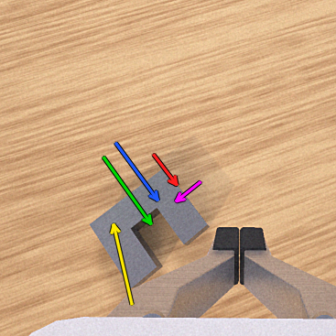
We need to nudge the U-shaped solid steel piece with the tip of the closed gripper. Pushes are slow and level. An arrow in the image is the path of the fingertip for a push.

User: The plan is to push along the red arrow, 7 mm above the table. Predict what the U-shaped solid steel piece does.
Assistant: It slides, and turns clockwise by about 25° (seen from above).
